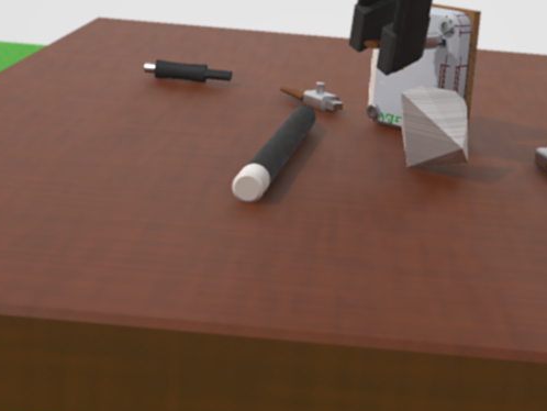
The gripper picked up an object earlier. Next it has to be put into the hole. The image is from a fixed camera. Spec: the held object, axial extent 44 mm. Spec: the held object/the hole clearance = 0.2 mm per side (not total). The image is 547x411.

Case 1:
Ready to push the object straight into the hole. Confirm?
Not yet. Twist the object 4° counterclockwise, as seen from its tail end. Shift the object 2.4 mm toward the bottom of the picture. Then slide it straight in.
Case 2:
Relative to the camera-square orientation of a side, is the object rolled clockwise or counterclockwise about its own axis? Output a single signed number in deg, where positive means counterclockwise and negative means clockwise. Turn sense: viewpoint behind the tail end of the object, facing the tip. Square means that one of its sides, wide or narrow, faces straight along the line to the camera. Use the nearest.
-17
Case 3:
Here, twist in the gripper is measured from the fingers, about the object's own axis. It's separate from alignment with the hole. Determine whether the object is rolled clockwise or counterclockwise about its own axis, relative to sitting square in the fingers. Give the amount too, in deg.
counterclockwise, 21°
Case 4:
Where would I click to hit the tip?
(437, 37)
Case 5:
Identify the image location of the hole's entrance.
(439, 43)
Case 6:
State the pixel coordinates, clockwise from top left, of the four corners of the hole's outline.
(434, 37), (445, 39), (444, 48), (433, 46)
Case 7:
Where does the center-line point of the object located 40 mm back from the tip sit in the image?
(376, 44)
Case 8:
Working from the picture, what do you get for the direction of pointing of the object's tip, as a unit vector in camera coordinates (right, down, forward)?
[0.67, -0.13, 0.73]
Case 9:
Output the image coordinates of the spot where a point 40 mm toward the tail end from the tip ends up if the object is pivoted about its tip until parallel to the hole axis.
(377, 42)
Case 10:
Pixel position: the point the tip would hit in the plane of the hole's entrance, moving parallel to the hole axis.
(440, 37)
